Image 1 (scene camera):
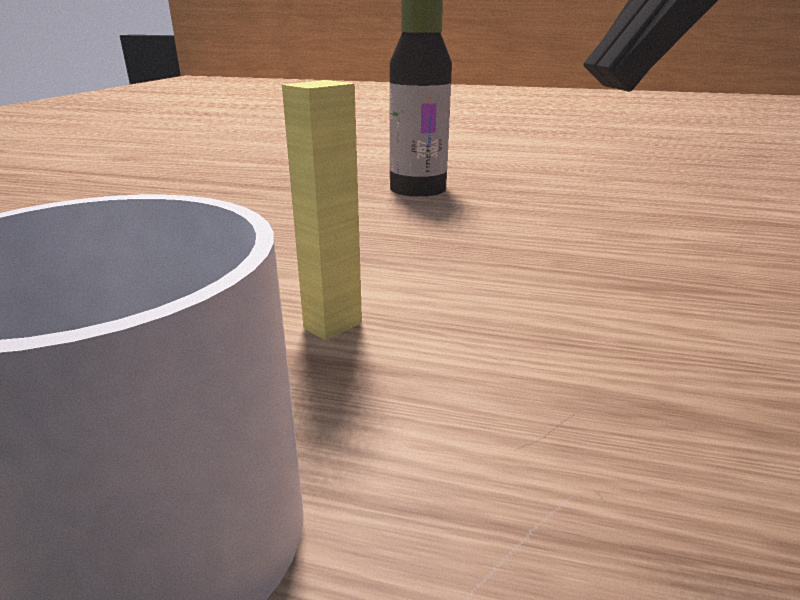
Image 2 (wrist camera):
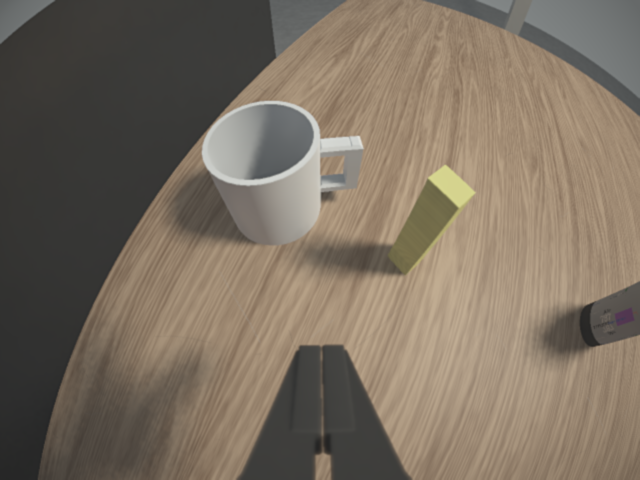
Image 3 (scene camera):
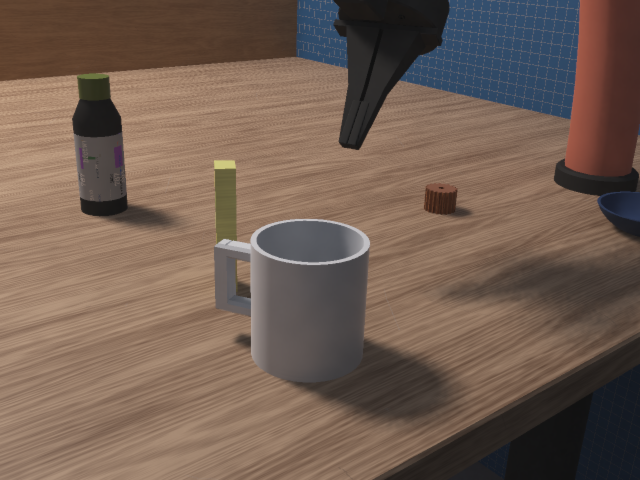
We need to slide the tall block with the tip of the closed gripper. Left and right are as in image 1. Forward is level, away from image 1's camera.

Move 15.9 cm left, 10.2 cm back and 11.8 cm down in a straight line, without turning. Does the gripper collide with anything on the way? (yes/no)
yes
